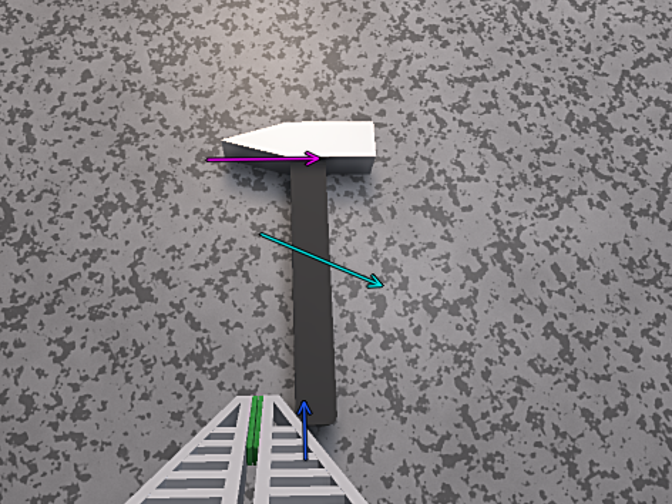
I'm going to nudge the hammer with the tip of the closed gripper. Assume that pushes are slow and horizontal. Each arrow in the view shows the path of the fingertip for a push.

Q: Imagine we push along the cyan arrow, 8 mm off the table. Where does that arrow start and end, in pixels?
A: From (261, 234) to (381, 285)

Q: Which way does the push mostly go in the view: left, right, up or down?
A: right

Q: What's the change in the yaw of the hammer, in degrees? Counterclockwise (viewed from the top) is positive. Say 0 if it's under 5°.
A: 34
